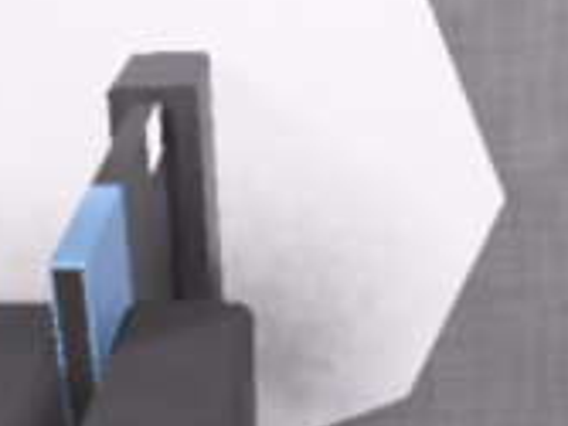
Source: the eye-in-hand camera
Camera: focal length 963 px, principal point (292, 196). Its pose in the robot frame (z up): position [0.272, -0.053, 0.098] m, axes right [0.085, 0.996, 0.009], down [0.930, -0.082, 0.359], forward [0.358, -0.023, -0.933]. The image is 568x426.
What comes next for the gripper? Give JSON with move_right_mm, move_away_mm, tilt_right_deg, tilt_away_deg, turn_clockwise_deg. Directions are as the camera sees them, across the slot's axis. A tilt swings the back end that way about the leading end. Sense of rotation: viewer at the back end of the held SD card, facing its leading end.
{"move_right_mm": 1.0, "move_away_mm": 1.8, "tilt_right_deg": 0, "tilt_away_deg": 0, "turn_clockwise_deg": 0}
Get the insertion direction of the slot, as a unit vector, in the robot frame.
[0.00, 0.00, -1.00]
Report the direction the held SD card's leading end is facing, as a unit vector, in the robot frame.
[0.00, 0.00, -1.00]
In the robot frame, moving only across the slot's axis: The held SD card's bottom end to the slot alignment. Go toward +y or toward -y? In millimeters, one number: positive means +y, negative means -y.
0
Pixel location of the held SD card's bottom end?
(156, 233)
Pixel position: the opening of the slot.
(164, 246)
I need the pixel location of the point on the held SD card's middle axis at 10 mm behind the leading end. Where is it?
(140, 283)
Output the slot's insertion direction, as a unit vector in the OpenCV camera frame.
[-0.01, -0.36, 0.93]
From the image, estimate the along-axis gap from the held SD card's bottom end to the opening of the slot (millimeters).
2 mm
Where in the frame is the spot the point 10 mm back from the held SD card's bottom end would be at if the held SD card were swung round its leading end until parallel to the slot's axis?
(140, 283)
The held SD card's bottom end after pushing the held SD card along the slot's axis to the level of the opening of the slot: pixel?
(158, 226)
